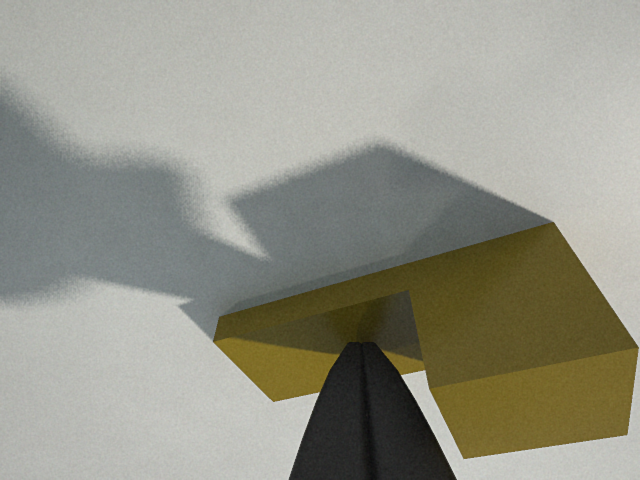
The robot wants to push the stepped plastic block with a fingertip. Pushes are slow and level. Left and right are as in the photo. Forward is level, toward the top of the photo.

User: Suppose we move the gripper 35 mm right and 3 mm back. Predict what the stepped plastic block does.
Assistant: It slides, and turns counterclockwise by about 5° (seen from above).

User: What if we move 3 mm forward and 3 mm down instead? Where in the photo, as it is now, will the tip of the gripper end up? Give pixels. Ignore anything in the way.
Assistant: (360, 338)
